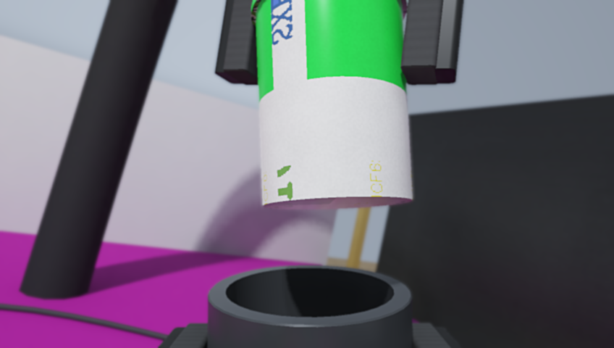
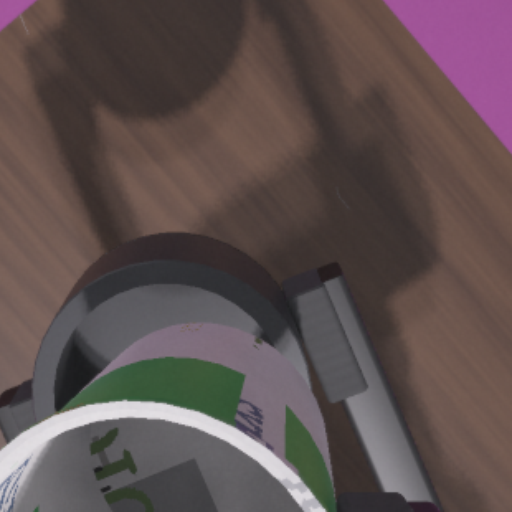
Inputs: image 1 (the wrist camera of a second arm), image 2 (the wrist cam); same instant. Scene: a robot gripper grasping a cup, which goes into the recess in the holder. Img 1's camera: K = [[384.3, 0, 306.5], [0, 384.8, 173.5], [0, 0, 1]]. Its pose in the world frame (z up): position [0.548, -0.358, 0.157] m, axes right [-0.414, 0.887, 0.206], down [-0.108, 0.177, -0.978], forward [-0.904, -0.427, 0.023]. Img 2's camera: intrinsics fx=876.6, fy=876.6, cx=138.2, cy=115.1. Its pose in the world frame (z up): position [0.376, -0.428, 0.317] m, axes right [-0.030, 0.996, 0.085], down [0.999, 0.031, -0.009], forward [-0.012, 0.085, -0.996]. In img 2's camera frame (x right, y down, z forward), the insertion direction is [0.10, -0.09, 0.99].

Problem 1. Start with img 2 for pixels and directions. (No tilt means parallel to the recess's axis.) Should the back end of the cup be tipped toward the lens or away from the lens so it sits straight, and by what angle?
Away from the lens, 7°
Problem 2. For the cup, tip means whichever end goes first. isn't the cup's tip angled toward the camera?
no
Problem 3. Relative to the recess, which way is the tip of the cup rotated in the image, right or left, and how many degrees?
Right, 6 degrees
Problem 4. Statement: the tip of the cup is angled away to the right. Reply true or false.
true
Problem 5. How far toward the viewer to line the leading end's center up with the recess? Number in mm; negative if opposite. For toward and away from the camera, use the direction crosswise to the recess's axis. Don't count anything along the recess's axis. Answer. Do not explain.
-3.1
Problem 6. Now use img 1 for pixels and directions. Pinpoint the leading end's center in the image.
(336, 204)
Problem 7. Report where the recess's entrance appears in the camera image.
(309, 287)
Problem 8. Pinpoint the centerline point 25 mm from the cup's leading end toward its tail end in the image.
(333, 126)
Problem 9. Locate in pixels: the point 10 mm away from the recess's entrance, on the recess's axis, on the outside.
(309, 255)
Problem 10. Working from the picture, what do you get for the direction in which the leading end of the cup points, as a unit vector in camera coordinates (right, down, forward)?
[0.03, 0.99, -0.16]
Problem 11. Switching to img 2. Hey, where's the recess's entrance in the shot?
(169, 398)
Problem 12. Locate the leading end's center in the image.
(203, 444)
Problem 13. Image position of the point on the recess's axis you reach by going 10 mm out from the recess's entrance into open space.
(166, 418)
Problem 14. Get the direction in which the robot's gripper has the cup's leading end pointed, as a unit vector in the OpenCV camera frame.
[0.19, 0.04, 0.98]
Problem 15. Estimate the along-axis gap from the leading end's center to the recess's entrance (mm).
26.0 mm
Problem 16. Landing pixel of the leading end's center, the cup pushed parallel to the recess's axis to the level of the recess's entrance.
(206, 390)
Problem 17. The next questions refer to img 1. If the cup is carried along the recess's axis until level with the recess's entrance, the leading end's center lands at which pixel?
(336, 288)
